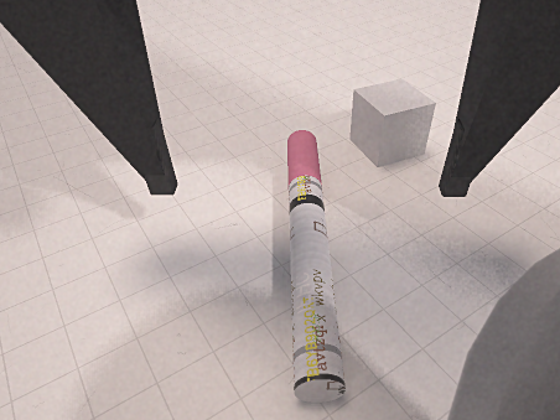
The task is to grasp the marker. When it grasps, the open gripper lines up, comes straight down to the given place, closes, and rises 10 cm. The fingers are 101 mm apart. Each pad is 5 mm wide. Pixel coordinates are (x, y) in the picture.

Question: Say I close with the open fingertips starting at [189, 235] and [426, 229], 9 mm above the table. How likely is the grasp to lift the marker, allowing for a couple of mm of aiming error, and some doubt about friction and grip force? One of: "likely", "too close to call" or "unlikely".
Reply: too close to call
